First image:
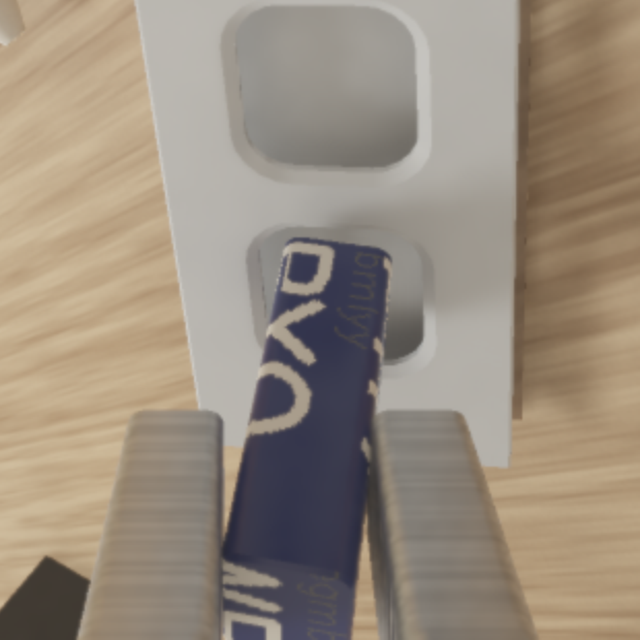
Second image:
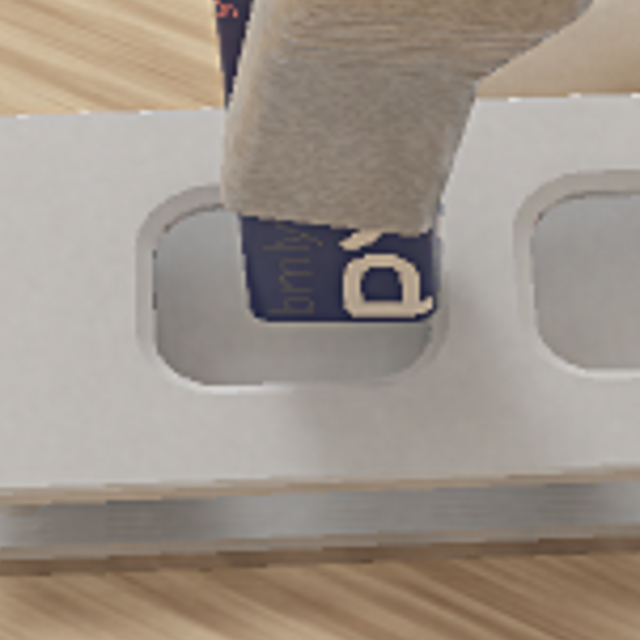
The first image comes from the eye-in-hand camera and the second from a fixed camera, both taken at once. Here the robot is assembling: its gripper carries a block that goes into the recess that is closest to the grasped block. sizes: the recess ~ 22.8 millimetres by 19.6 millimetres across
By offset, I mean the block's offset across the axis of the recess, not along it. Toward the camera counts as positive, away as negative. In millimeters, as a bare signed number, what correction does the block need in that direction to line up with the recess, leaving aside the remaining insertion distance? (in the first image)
-4.6

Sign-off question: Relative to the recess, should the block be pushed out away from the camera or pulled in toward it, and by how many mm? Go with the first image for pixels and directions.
Out away from the camera, 4.6 mm

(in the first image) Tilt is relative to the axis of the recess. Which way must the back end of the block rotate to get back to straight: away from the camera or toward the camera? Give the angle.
Toward the camera, 3°
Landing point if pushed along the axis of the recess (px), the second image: (347, 280)

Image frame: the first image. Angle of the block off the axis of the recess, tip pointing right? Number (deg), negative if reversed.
1
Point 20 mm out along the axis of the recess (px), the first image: (324, 445)
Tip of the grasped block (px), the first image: (336, 285)
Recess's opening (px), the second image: (291, 284)
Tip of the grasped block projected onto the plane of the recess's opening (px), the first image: (338, 275)
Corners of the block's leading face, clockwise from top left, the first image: (289, 235), (389, 248), (382, 333), (287, 319)
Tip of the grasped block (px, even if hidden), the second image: (346, 268)

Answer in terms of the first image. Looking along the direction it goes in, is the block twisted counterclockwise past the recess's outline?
No.

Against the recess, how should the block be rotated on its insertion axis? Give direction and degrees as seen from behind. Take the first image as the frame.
Anticlockwise 5°
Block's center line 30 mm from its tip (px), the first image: (299, 523)
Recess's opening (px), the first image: (341, 303)
